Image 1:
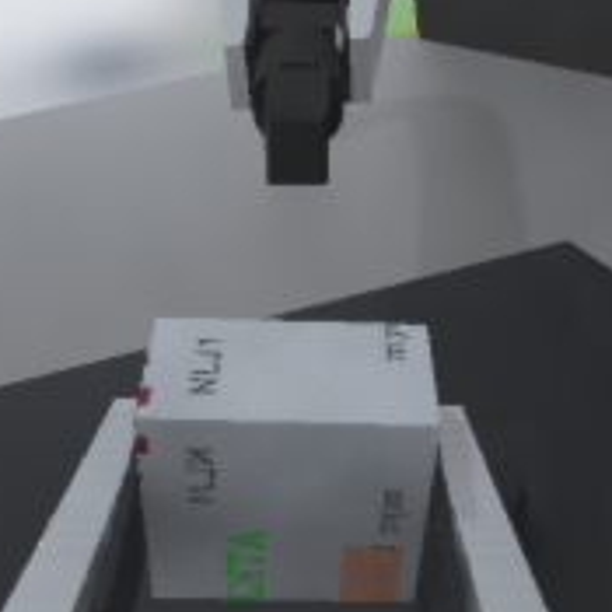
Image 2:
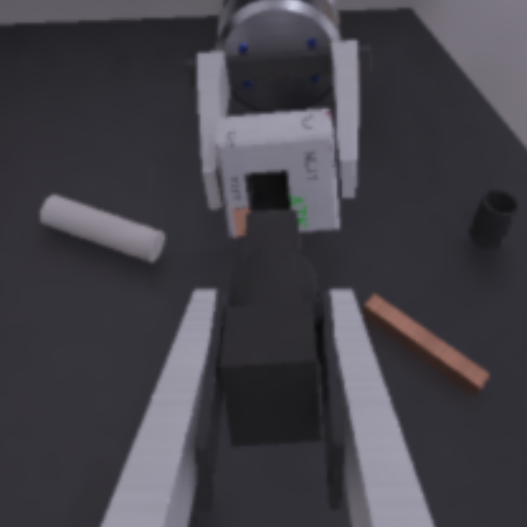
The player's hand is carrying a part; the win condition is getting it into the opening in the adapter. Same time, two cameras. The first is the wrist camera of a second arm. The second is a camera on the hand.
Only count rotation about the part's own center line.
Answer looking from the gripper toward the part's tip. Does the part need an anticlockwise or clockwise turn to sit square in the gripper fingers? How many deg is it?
Clockwise, 4°
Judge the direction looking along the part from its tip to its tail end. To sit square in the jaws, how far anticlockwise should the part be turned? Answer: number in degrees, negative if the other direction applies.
4
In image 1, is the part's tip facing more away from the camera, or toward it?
Toward
